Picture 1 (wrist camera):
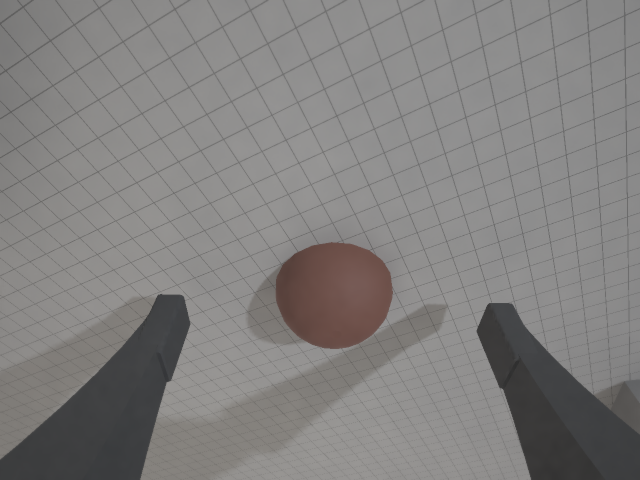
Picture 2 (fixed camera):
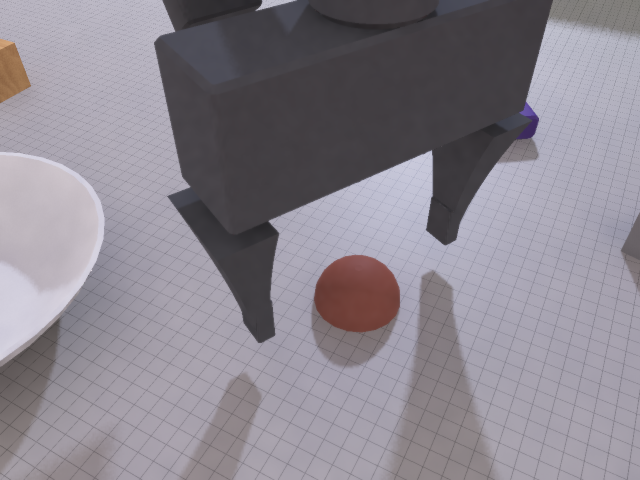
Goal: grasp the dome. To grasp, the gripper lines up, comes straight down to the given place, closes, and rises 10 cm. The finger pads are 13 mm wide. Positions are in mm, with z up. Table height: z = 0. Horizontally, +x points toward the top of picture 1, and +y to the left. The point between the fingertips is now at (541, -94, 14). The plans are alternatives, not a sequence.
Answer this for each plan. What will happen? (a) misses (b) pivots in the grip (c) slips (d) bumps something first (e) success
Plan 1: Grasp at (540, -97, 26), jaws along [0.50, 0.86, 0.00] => a
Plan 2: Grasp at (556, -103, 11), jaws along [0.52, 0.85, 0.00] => c
